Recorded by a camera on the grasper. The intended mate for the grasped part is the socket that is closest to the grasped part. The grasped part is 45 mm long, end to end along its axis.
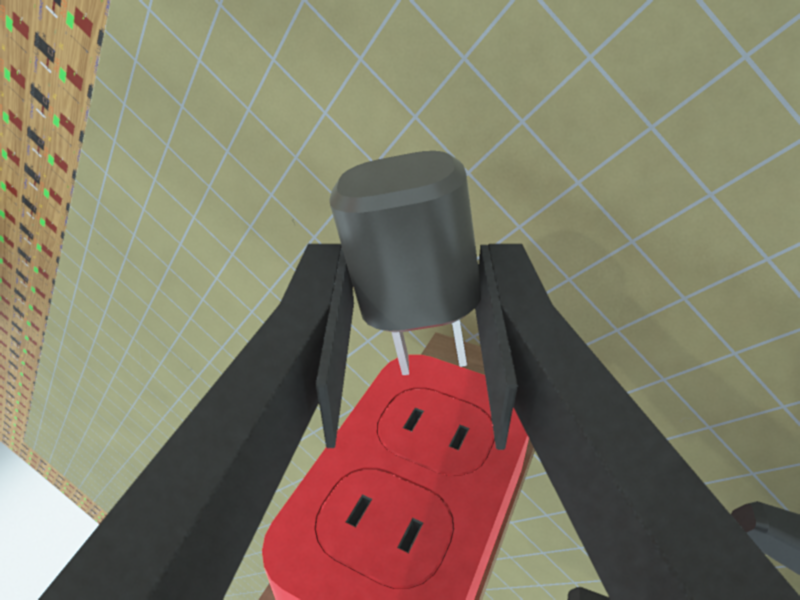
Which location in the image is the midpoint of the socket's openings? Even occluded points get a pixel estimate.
[436, 428]
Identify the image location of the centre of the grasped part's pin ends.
[433, 362]
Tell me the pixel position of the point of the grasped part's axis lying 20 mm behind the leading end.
[418, 288]
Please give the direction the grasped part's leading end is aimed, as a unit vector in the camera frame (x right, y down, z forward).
[0.19, 0.82, 0.54]
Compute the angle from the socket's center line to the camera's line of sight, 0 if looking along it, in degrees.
38
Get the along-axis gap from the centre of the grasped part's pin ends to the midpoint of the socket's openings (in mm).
25.0
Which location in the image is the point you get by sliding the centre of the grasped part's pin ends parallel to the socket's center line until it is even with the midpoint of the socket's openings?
[430, 432]
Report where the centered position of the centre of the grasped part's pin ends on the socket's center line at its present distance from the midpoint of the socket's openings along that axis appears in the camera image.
[439, 358]
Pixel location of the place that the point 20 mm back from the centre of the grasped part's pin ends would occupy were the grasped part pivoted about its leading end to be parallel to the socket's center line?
[436, 291]
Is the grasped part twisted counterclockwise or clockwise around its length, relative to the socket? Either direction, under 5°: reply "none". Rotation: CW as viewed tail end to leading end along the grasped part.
Counterclockwise
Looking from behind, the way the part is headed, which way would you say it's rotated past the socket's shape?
Counterclockwise.
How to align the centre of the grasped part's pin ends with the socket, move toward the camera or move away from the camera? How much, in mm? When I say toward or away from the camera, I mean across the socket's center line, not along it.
1.4 mm away
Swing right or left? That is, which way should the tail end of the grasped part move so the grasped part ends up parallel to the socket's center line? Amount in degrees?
11° right
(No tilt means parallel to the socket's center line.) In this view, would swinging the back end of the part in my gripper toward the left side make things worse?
Yes
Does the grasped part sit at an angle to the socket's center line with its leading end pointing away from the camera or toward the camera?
Toward
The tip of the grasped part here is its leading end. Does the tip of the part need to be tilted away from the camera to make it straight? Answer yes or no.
yes
